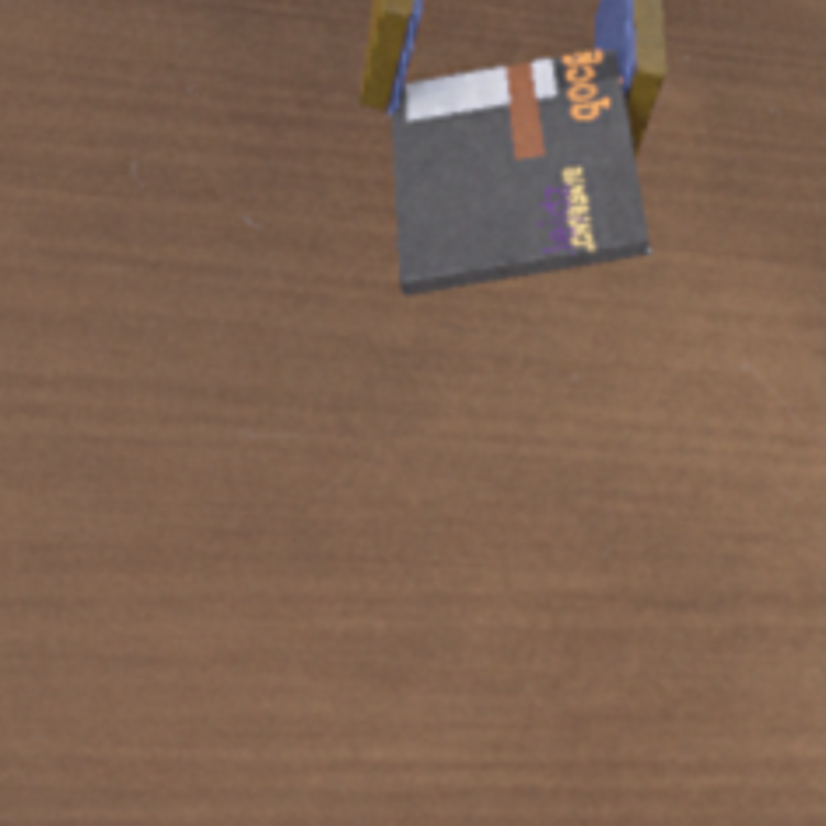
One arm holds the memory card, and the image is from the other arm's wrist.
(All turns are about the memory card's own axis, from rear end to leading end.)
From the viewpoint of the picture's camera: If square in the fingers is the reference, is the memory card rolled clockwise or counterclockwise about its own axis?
Counterclockwise
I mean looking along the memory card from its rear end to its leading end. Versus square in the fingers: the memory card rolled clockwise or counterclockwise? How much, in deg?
23° clockwise
